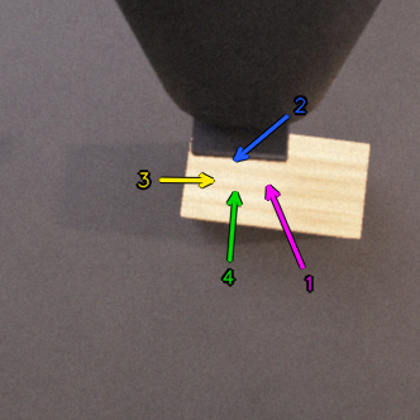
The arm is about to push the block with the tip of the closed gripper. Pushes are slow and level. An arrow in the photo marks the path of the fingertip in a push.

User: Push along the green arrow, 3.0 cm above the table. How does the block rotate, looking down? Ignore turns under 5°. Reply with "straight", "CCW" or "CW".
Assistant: CW
